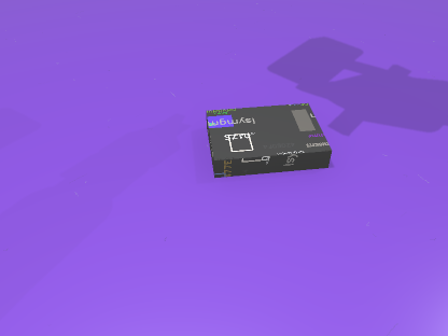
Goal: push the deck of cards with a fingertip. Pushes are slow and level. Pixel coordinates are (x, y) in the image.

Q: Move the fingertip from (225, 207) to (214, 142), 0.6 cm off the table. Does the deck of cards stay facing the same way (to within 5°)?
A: No.
